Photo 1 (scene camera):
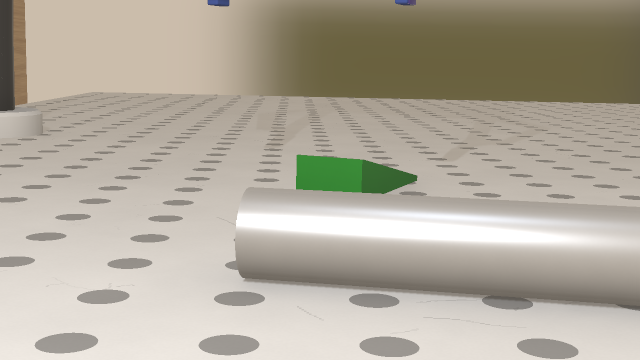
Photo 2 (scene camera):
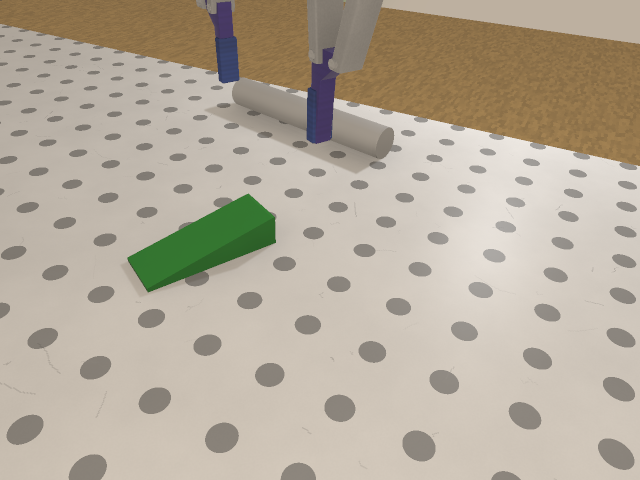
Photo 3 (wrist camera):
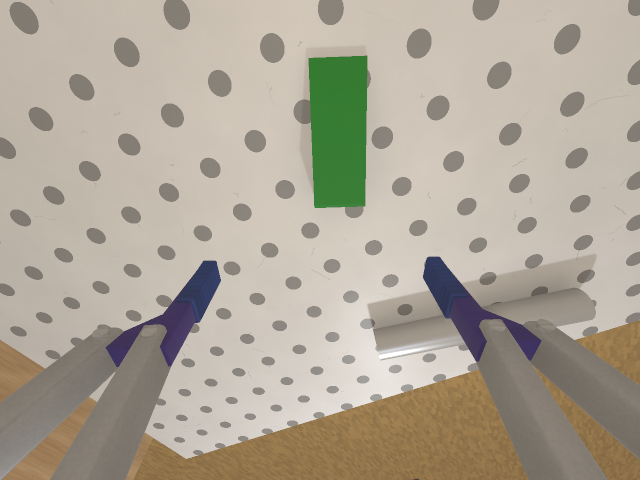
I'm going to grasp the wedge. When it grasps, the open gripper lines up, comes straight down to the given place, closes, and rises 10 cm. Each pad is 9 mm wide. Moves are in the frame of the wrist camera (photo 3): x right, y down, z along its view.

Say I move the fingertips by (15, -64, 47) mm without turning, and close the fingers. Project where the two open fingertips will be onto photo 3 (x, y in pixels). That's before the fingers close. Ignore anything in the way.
(270, 161) and (418, 158)

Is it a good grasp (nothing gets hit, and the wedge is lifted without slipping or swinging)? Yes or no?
No

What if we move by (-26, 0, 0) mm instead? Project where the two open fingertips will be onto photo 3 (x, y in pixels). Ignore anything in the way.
(161, 270) and (366, 267)

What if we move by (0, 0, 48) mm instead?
(247, 262) and (395, 259)

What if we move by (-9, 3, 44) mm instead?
(230, 267) and (382, 264)

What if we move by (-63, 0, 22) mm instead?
(116, 266) and (290, 263)
